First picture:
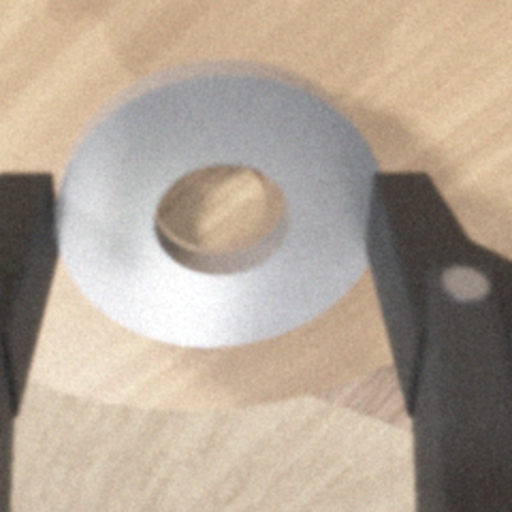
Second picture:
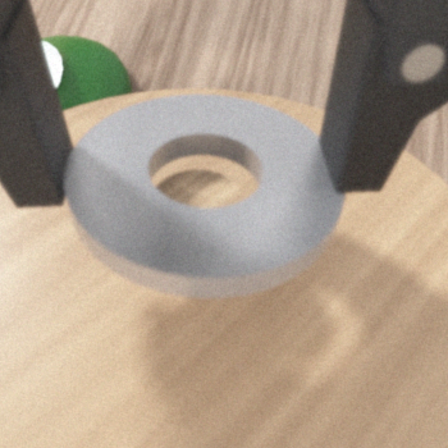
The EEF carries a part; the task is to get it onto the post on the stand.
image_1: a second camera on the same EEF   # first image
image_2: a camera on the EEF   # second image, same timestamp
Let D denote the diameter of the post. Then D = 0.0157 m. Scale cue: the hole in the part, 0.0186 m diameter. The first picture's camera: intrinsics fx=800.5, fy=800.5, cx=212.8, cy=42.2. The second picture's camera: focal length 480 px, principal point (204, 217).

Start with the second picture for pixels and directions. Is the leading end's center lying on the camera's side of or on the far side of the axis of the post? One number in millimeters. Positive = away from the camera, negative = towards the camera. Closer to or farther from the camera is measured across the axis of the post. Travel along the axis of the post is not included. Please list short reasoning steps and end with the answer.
The second picture: leading end at (204, 189), post at (196, 200)
The first picture: leading end at (219, 201), post at (209, 202)
Let g be the gap along the axis, d the offset away from the second picture's camera, and s the offset to the right in the second picture
s ≈ 1.3 mm
In the second picture it looks 1.7 mm out along the axis: 0.71 g + 0.7 d - 0.01 s = 1.7
In the first picture it looks -0.2 mm out along the axis: 0.61 g - 0.79 d + 0.04 s = -0.2
Solving: g = 1.2 mm, d = 1.2 mm
=> 1.2
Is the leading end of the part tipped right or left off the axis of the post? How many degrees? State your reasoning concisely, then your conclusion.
Leading end at (204, 189)
10 mm back along its center line: (207, 141)
If it were straight, that would be at (204, 142)
The difference has a component of 2.8 px right
At about 6.52 px/mm, that's 2.8 / 6.52 = 0.4 mm
Its tail end leans asin(0.4 / 10) = 2° that way, so its leading end points left
=> 2° left
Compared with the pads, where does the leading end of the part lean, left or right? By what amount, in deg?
4° left
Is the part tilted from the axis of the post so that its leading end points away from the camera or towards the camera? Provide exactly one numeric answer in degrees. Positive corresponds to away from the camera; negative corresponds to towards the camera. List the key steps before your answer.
If it were straight, the part would be seen about 46° from end-on
It's seen about 48° from end-on
Its tail end leans 48 - 46 = 2° away from the camera, so its leading end points towards the camera
=> -2
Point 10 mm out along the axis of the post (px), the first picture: (211, 250)
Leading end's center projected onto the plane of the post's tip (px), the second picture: (204, 195)
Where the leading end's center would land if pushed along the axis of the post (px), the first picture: (219, 195)
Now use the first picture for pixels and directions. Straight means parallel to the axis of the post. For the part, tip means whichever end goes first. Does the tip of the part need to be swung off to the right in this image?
Yes.
